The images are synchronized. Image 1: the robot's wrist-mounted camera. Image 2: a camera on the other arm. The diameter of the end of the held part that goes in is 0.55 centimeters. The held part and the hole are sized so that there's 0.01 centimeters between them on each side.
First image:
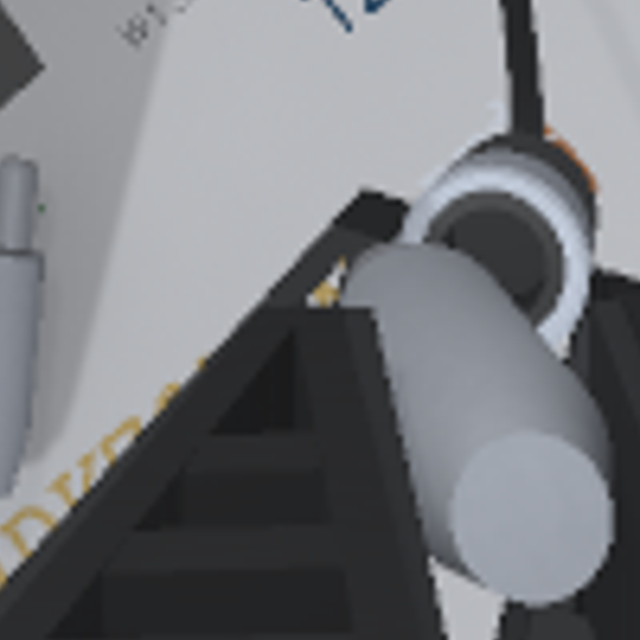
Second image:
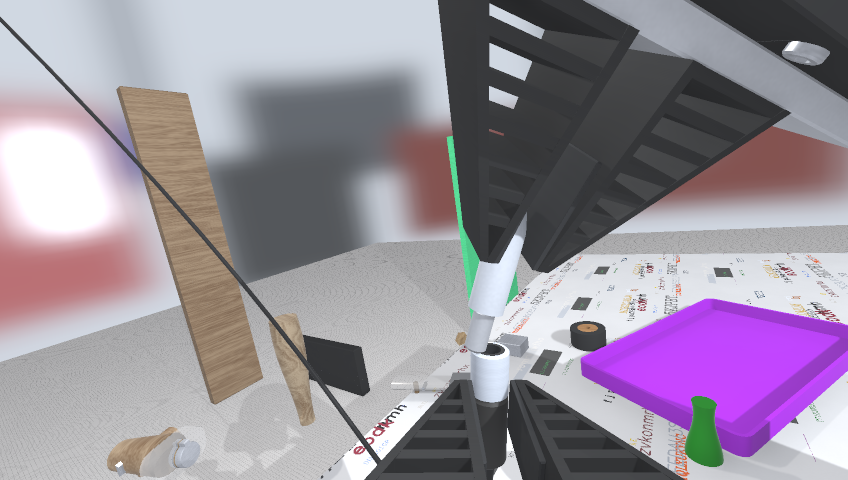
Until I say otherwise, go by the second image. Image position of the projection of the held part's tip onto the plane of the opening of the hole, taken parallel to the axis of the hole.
[474, 354]
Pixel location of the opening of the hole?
[490, 349]
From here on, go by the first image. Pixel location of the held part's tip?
[394, 292]
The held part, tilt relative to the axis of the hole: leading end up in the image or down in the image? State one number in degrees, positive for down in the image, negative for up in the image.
-4
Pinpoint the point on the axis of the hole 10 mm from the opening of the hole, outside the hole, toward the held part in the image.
[480, 287]
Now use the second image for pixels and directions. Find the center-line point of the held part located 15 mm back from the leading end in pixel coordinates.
[489, 294]
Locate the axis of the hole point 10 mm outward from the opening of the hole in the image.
[490, 312]
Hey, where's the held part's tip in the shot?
[474, 349]
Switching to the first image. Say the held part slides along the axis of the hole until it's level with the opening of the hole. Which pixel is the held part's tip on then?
[397, 289]
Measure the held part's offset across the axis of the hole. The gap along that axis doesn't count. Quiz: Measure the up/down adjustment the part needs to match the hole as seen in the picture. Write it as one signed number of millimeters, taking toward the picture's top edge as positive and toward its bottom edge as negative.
+1.4 mm
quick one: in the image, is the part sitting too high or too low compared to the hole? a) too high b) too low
b
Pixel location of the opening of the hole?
[492, 264]
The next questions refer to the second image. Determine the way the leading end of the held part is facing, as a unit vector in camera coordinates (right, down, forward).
[-0.23, 0.96, 0.17]
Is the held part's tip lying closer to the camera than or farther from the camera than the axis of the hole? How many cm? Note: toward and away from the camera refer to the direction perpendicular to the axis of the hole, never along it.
0.35 cm closer
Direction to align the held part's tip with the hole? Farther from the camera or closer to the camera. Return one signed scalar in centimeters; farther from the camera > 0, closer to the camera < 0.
0.35
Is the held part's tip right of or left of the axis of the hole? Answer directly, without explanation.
Left
